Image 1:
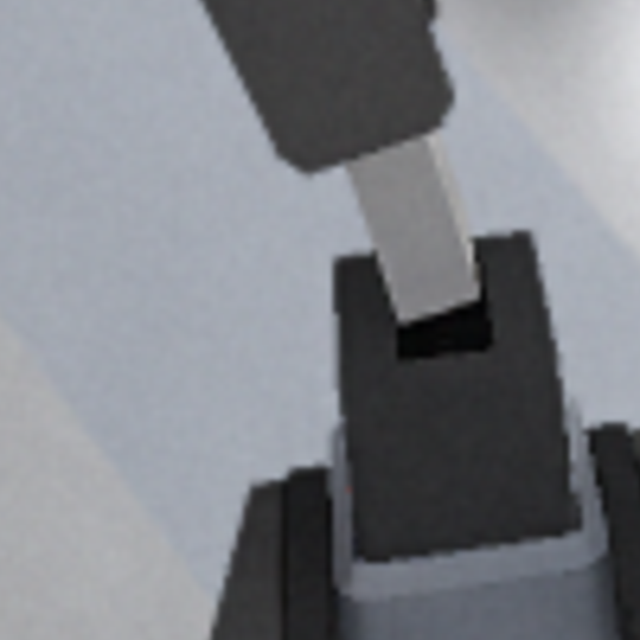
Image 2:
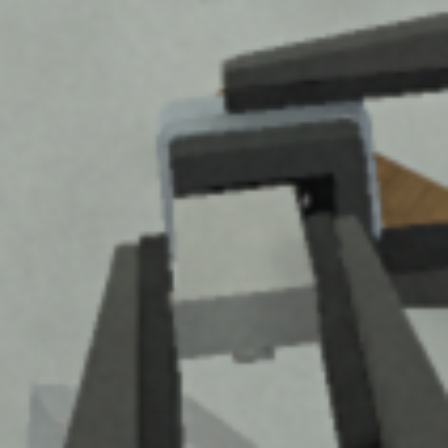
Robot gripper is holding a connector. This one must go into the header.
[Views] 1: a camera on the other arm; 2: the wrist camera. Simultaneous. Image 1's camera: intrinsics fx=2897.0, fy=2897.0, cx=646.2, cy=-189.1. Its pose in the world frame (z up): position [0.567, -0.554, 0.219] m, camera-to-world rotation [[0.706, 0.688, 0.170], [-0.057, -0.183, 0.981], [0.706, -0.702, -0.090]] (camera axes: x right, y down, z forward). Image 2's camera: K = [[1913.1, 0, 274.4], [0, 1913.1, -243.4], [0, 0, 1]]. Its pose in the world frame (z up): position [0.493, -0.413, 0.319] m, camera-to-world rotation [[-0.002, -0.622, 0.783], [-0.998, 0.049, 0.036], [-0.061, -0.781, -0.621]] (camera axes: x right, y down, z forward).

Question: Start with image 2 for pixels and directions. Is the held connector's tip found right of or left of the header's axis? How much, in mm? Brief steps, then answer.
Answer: Tip at (234, 214), header at (273, 208)
Gap along the axis ≈ 0.6 mm
Pushed straight in, it lands at (234, 212)
Its miss has a component of 39.1 px left
Scale that way ≈ 10.94 px/mm
Offset = 39.1 / 10.94 = 3.6 mm
Answer: left, 3.6 mm
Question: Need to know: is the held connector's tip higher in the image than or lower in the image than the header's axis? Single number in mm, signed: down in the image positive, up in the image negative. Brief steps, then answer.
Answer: Tip at (234, 214), header at (273, 208)
Gap along the axis ≈ 0.6 mm
Pushed straight in, it lands at (234, 212)
Its miss has a component of 3.9 px down in the image
Scale that way ≈ 10.99 px/mm
Offset = 3.9 / 10.99 = 0.4 mm
Answer: 0.4
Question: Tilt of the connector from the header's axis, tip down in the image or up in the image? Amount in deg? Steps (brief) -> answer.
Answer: Tip at (234, 214)
20 mm back along its center line: (249, 314)
If it were straight, that would be at (240, 269)
The difference has a component of 46.1 px down in the image
At about 12.46 px/mm, that's 46.1 / 12.46 = 3.7 mm
Its tail end leans asin(3.7 / 20) = 11° that way, so its tip points up in the image
Answer: up, 11 degrees
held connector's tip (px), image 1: (436, 271)
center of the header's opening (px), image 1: (440, 308)
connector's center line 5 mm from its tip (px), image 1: (409, 192)
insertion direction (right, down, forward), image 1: [0.09, 0.96, 0.27]
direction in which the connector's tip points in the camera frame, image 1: [0.28, 0.91, 0.29]
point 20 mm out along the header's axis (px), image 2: (284, 262)
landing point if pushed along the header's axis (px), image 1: (437, 281)
